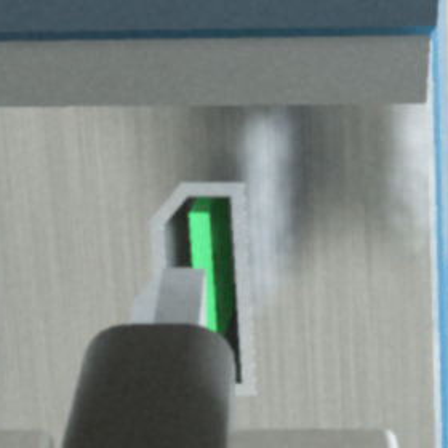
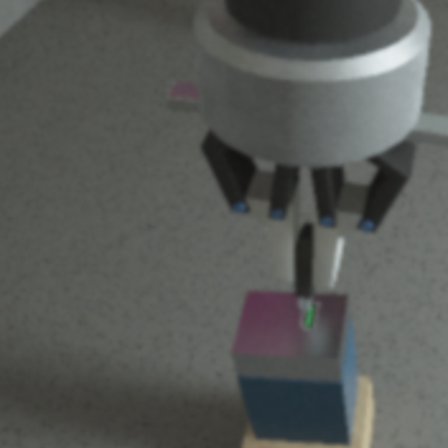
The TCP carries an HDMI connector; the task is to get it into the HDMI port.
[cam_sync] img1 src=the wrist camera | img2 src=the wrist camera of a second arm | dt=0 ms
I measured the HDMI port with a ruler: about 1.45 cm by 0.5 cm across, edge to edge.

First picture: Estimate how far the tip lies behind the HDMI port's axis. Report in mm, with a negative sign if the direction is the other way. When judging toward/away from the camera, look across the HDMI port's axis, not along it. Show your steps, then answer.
The first picture: tip at [171, 366], HDMI port at [202, 290]
The second picture: tip at [306, 299], HDMI port at [309, 315]
Let g be the gap along the axis, d the offset away from the first picture's camera, and s the offset to the right in the first picture
s ≈ -0.2 mm
In the first picture it looks 5.1 mm out along the axis: 0.47 g + 0.89 d = 5.1
In the second picture it looks 7.3 mm out along the axis: 0.66 g - 0.6 d - 0.45 s = 7.3
Solving: g = 10.9 mm, d = 0.0 mm
Answer: 0.0

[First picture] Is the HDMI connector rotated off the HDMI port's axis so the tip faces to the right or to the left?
Left

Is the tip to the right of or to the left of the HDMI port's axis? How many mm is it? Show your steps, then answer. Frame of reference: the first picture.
Tip at [171, 366], HDMI port at [202, 290]
Gap along the axis ≈ 11.0 mm
Pushed straight in, it lands at [200, 290]
Its miss has a component of 2.2 px to the left
Scale that way ≈ 14.02 px/mm
Offset = 2.2 / 14.02 = 0.2 mm
Answer: 0.2 mm left

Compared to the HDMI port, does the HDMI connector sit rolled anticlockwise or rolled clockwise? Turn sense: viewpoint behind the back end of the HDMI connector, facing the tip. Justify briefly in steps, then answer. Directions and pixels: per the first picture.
Across its tip, its midline runs from [136, 366] to [206, 366]
Matched to the HDMI port, that would run from [136, 367] to [206, 364]
So it's rolled about 3° clockwise
Answer: Clockwise

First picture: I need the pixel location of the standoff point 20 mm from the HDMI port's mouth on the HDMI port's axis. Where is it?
[146, 443]

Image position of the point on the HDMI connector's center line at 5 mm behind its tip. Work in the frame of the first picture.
[166, 407]

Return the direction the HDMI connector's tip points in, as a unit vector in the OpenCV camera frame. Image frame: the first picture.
[-0.01, -0.25, 0.97]

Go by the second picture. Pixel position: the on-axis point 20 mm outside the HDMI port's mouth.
[304, 285]

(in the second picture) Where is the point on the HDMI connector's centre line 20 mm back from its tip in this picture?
[306, 268]

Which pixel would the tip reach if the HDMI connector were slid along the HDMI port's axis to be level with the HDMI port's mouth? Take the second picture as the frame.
[309, 315]

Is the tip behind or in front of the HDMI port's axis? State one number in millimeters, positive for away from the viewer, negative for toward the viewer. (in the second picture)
0.1

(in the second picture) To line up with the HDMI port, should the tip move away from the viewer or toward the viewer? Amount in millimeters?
0.1 mm toward
